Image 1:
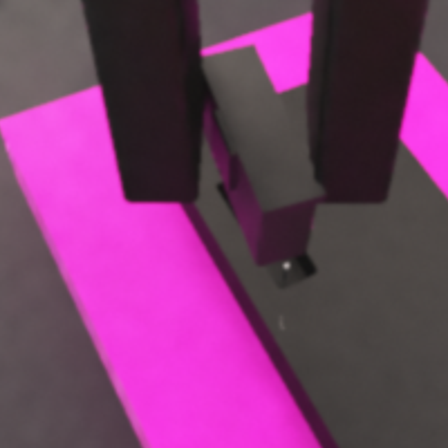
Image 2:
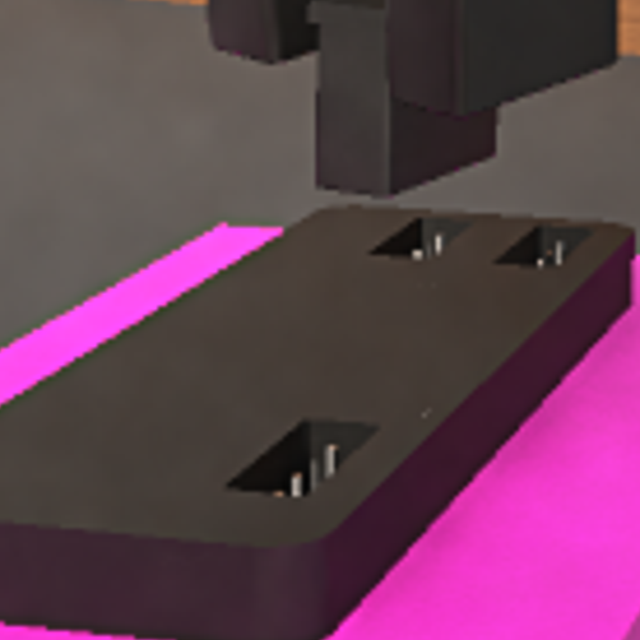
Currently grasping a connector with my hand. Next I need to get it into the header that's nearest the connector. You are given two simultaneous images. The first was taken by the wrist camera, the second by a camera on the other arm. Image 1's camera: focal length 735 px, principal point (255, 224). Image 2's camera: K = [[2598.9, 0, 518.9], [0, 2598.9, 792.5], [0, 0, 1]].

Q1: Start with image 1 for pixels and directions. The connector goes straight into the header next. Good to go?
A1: No. Turn the connector 9° anticlockwise, as seen from its tail end. Shift the connector 3.2 mm to the right and 11.2 mm further from the camera. Then push it straight in.
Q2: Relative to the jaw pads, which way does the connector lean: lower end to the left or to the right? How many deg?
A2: 2° left
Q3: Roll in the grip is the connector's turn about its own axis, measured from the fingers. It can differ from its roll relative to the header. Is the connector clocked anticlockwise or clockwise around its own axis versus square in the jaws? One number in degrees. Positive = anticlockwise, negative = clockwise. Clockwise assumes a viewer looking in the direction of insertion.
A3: 20
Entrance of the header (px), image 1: (265, 227)
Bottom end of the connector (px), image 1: (253, 190)
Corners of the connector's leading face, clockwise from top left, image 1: (203, 133), (250, 121), (308, 253), (256, 268)
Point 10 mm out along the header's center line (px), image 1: (270, 200)
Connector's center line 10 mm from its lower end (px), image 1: (256, 154)
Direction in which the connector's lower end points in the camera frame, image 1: [-0.04, 0.50, 0.86]
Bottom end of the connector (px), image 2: (408, 171)
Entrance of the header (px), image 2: (305, 455)
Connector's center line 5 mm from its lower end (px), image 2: (410, 122)
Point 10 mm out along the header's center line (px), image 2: (304, 363)
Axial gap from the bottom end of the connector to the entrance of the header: 29.1 mm
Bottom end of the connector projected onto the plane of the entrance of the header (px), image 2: (407, 444)
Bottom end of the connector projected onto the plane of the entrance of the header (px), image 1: (242, 273)
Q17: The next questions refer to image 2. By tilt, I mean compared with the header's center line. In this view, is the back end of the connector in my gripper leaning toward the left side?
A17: No
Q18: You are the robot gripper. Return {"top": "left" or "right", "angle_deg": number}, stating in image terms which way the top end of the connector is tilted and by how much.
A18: {"top": "right", "angle_deg": 2}
